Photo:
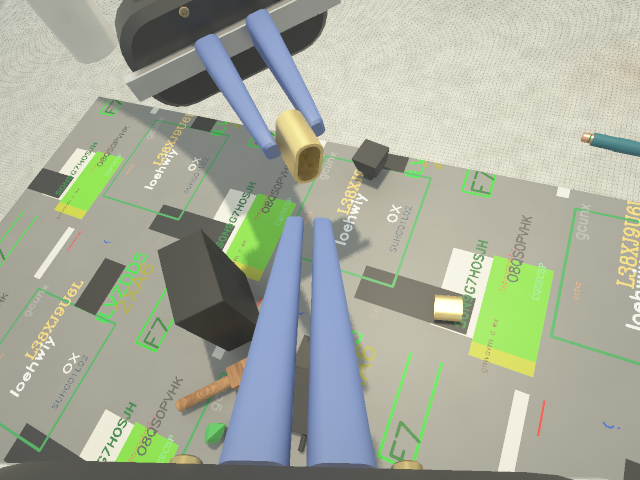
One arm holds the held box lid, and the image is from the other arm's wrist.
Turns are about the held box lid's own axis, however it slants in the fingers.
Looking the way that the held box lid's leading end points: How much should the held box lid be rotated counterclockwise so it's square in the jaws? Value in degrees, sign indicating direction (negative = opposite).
-19
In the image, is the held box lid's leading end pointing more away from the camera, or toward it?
Toward
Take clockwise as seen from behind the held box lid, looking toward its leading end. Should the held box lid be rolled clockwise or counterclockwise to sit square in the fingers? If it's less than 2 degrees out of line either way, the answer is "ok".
Clockwise
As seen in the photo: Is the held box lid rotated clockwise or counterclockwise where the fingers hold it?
Clockwise
